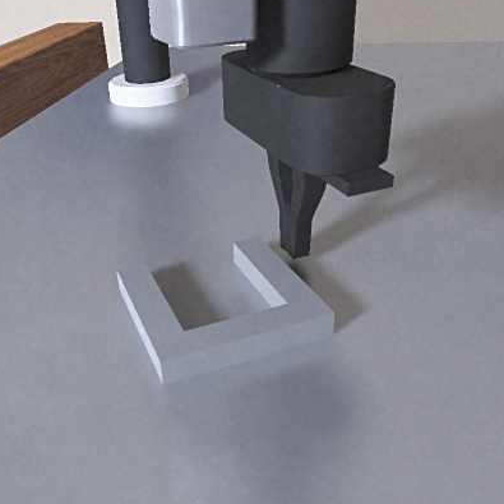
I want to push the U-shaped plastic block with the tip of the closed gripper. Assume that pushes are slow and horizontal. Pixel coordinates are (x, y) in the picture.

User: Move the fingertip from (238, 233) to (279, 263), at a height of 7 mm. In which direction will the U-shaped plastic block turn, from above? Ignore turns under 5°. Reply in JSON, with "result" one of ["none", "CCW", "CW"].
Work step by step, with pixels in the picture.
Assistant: In the picture, it goes mostly right.
The center of mass is at (223, 308).
The push's line passes above the center of mass.
Pushing right, above the center of mass, turns it clockwise.
Answer: {"result": "CW"}
